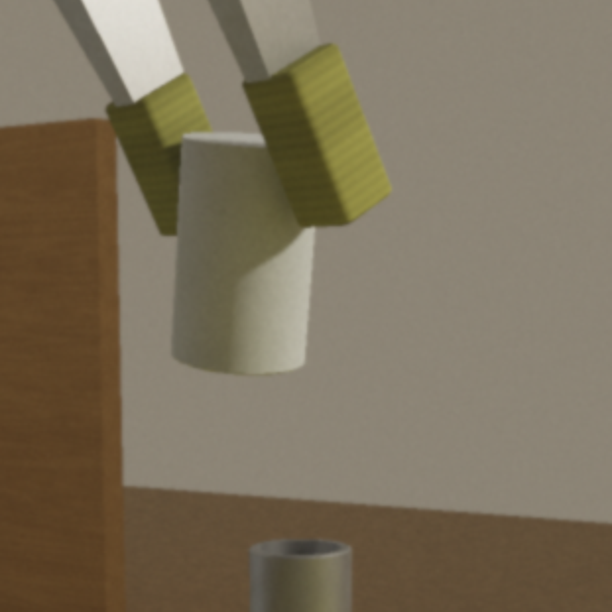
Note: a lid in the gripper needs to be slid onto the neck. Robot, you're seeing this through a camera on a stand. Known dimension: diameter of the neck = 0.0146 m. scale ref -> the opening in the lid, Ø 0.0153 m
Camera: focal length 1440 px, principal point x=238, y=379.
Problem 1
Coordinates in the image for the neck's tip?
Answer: x=299, y=547
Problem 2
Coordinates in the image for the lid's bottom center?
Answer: x=237, y=358
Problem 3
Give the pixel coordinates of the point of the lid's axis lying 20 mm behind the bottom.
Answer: x=246, y=215
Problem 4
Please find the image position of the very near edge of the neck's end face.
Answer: x=301, y=556
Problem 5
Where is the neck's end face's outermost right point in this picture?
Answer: x=350, y=546
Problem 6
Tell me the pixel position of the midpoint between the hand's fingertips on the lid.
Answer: x=270, y=215
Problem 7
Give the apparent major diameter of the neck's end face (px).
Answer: 101
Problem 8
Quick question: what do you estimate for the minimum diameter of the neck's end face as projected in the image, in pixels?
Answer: 18
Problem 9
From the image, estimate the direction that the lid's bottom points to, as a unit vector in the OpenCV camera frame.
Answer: [-0.06, 0.97, 0.25]
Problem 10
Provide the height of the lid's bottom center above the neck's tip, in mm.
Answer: 27
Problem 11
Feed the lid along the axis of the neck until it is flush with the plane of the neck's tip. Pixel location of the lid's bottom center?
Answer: x=240, y=554
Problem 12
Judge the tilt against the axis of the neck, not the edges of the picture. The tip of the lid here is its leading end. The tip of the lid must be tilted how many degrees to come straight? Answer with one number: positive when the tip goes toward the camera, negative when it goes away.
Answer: +11°
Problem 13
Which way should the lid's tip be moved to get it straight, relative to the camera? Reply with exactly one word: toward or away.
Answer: toward
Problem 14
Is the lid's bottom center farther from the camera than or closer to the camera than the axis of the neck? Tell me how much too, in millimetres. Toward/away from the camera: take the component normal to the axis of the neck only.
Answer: 5 mm closer
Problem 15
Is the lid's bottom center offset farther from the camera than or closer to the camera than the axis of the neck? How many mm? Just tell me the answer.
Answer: 5 mm closer
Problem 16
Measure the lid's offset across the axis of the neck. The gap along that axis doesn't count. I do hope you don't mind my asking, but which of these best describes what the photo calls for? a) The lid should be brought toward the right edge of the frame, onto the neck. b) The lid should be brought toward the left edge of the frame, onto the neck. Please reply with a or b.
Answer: a
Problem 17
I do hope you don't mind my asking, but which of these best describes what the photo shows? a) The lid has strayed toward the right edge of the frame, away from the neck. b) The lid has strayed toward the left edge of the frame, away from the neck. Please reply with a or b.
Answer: b
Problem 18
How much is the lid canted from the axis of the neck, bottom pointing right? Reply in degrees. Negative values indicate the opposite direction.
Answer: -5
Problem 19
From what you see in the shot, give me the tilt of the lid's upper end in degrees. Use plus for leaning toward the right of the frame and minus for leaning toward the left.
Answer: 5°
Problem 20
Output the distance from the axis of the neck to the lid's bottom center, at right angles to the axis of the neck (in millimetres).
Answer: 10
